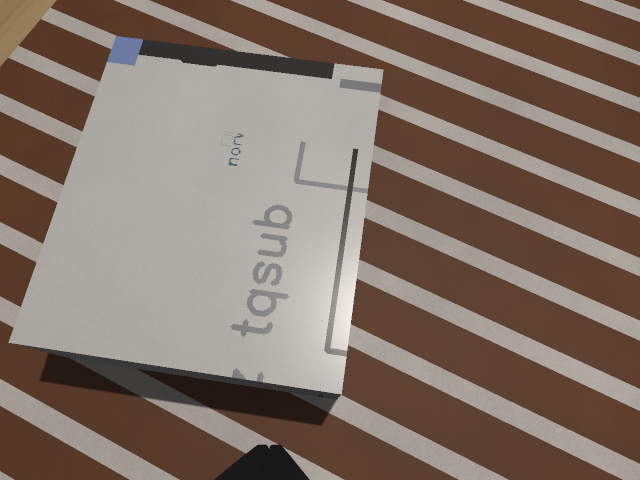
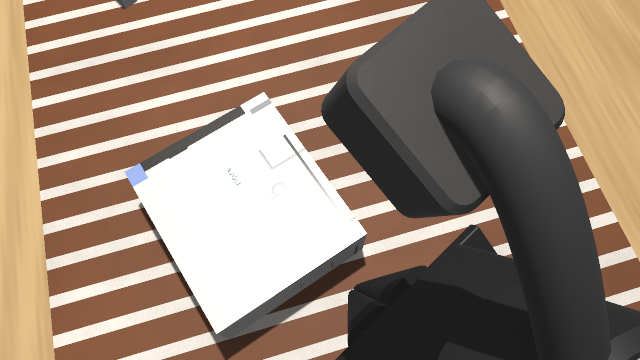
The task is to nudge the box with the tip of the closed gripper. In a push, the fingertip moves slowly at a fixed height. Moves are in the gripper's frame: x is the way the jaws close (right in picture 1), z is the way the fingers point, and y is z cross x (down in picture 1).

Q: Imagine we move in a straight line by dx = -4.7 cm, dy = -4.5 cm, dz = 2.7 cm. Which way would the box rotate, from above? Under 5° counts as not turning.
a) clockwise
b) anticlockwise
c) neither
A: a

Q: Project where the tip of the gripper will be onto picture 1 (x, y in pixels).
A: (121, 271)

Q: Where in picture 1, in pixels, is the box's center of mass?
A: (225, 215)
